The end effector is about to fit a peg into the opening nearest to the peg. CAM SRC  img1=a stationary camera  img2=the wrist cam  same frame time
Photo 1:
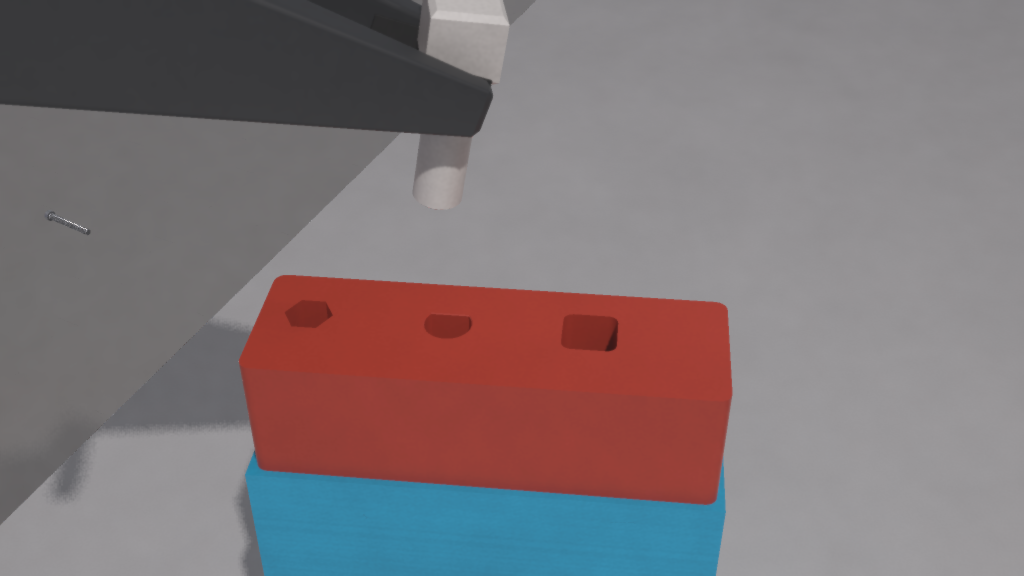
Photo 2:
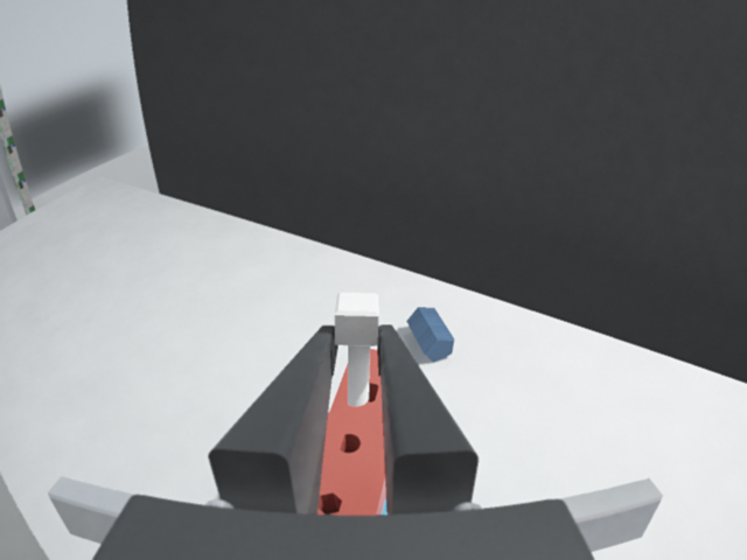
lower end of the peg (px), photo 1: (437, 195)
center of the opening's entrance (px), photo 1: (447, 323)
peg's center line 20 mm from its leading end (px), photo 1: (451, 102)
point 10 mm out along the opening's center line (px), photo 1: (446, 283)
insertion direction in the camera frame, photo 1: [0.00, 0.79, 0.61]
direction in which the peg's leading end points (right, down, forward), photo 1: [-0.16, 0.77, 0.62]
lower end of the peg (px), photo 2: (355, 398)
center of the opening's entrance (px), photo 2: (348, 443)
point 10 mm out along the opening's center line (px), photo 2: (347, 430)
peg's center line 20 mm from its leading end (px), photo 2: (356, 353)
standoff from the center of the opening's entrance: 33 mm
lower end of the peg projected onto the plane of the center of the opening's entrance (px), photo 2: (358, 445)
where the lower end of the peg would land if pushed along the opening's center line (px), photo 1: (443, 335)
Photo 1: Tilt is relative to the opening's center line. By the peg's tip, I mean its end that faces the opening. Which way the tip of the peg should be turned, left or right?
It should be turned to the right.
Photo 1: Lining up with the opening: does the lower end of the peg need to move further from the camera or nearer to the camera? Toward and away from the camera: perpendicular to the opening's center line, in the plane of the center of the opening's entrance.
further
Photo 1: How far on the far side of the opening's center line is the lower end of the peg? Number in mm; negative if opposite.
-4
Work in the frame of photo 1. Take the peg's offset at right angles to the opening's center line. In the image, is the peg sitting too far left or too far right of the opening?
Left
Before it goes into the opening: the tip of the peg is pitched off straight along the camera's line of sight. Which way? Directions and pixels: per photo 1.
Away from the lens
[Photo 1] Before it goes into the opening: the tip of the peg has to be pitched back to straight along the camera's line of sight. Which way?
Toward the lens
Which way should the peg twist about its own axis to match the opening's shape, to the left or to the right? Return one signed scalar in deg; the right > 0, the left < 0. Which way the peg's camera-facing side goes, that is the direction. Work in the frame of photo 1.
-13.7
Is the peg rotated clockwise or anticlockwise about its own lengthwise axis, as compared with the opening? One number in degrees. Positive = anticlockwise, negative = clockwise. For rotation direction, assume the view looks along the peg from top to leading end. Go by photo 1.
13.7
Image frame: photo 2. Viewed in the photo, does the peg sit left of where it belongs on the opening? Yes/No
No
